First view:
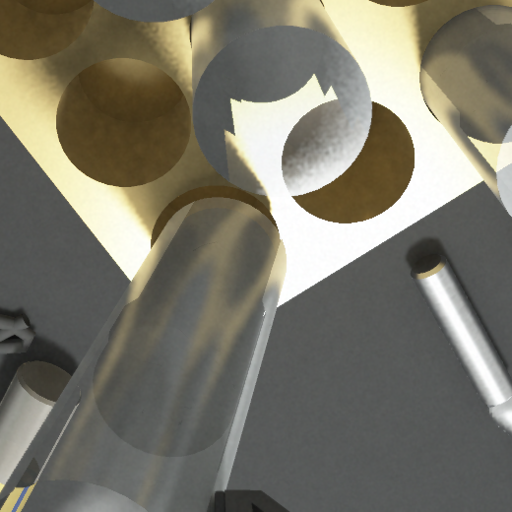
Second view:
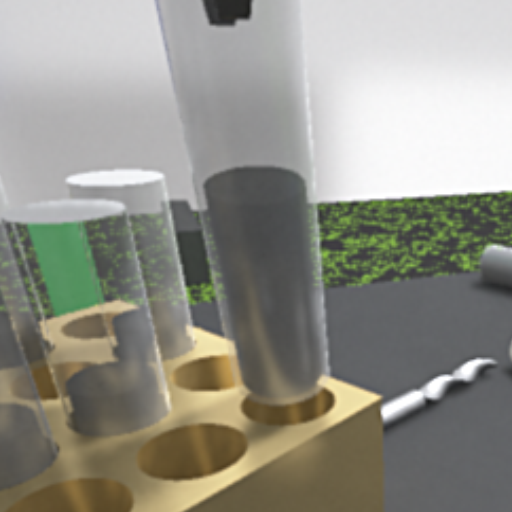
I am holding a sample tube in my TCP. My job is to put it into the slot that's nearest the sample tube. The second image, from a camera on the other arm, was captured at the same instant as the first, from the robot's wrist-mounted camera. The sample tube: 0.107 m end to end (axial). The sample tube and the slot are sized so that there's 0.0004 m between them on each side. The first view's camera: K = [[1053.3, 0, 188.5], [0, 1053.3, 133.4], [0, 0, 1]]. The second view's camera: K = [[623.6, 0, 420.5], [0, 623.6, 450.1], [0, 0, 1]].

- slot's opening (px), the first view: (215,246)
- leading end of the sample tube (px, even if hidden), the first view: (222,257)
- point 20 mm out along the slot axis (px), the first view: (217,285)
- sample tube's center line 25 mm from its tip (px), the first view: (201,305)
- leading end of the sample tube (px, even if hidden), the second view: (282,377)
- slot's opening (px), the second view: (288,402)
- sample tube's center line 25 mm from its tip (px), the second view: (272,307)
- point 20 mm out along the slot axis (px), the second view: (281,343)
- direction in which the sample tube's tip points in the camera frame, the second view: [-0.04, 0.72, 0.69]
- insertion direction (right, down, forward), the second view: [-0.01, 0.84, 0.54]
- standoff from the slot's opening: 8 mm
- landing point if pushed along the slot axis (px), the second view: (285,400)
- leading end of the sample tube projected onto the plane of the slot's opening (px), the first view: (221,242)

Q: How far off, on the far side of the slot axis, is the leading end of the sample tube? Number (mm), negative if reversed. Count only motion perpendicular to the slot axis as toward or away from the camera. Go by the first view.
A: -1

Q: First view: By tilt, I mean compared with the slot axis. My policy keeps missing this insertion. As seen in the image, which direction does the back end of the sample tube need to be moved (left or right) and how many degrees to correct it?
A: Right, 11 degrees

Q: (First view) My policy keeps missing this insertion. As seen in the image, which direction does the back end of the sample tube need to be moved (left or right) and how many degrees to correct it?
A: Right, 11 degrees
